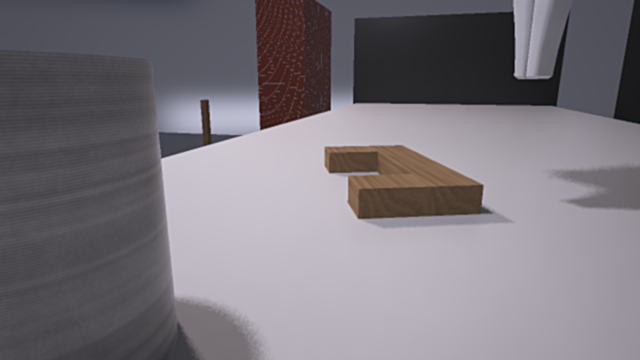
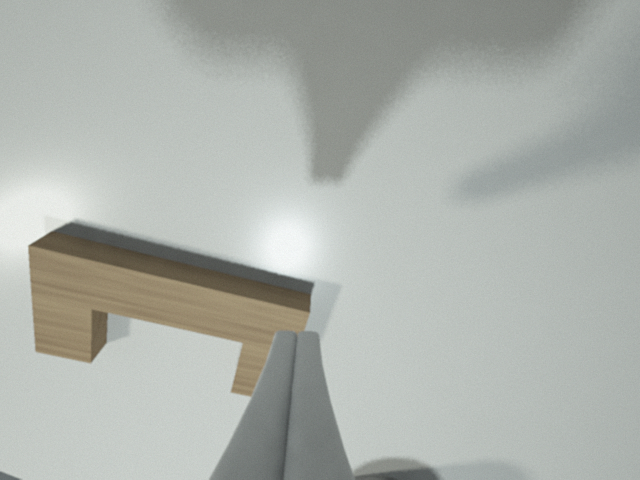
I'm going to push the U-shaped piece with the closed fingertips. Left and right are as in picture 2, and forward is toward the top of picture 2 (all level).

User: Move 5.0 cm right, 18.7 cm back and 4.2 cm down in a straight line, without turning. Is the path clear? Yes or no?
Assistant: No
